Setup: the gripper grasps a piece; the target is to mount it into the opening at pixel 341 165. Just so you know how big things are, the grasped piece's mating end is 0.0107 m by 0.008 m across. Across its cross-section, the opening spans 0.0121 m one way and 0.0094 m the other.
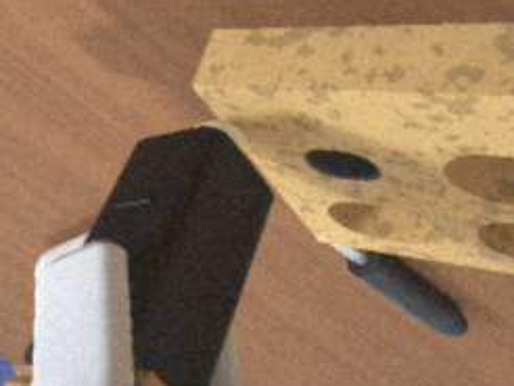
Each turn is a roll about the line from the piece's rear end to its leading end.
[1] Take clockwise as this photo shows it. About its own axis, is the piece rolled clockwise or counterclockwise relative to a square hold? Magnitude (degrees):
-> counterclockwise, 7 degrees

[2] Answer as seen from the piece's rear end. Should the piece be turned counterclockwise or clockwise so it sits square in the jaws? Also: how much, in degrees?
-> clockwise, 7 degrees

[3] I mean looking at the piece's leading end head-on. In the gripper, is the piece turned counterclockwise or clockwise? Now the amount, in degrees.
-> clockwise, 7 degrees
